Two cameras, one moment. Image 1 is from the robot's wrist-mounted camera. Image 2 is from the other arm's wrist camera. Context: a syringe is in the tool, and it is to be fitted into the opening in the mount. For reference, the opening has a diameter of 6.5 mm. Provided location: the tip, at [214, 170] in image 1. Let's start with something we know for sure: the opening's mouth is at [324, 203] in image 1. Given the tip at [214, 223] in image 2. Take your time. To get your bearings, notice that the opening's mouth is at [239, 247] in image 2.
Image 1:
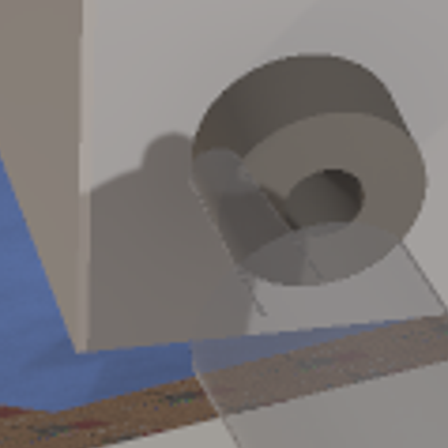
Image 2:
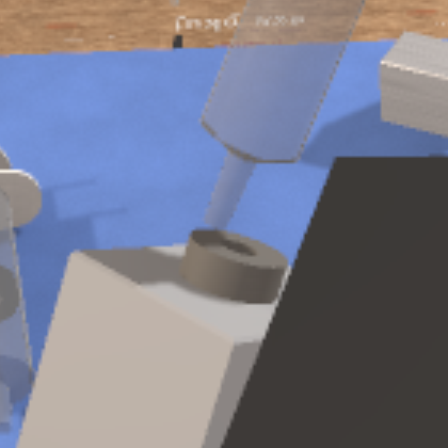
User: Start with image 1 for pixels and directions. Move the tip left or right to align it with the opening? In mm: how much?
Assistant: 6.5 mm right
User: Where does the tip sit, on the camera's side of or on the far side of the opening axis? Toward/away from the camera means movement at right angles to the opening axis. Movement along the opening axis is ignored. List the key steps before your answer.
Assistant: Image 1: tip at [214, 170], opening at [324, 203]
Image 2: tip at [214, 223], opening at [239, 247]
Let g be the gap along the axis, d the offset away from image 1's camera, and s the offset to the right in image 1
s ≈ -6.5 mm
In image 1 it looks -5.3 mm out along the axis: 0.71 g + 0.7 d + 0.02 s = -5.3
In image 2 it looks 2.6 mm out along the axis: 0.96 g - 0.26 d - 0.04 s = 2.6
Solving: g = 0.3 mm, d = -7.7 mm
So: camera's side
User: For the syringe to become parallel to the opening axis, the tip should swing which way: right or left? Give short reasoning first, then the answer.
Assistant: Tip at [214, 170]
20 mm back along its center line: [332, 361]
If it were straight, that would be at [303, 367]
The difference has a component of 29.1 px right
At about 14.41 px/mm, that's 29.1 / 14.41 = 2.0 mm
Its tail end leans asin(2.0 / 20) = 6° that way, so its tip points left
So: right
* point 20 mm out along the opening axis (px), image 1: [415, 391]
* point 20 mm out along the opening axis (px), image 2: [274, 134]
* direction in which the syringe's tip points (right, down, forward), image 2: [-0.40, 0.86, 0.32]
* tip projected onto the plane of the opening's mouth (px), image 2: [214, 225]
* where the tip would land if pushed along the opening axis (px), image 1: [212, 167]
